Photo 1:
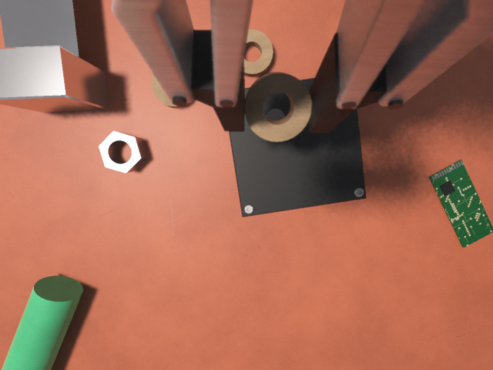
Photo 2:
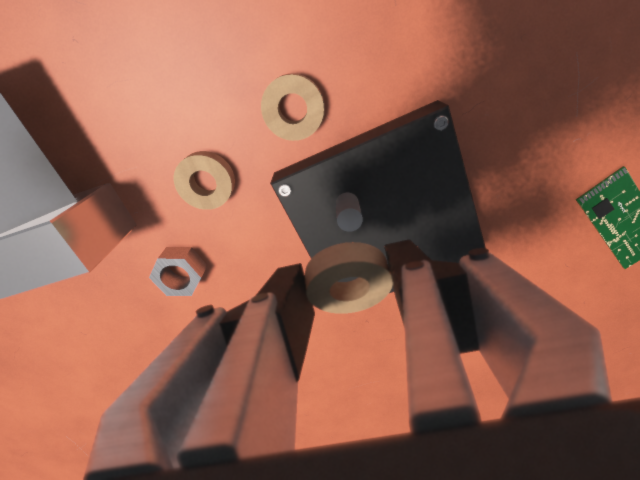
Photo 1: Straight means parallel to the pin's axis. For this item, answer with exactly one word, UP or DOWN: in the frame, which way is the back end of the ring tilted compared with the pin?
DOWN
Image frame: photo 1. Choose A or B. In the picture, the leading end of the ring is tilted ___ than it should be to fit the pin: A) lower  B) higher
B
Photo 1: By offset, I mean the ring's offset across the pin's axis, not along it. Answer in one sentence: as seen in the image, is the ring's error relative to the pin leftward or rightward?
Its error is leftward.
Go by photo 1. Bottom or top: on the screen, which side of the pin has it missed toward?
top
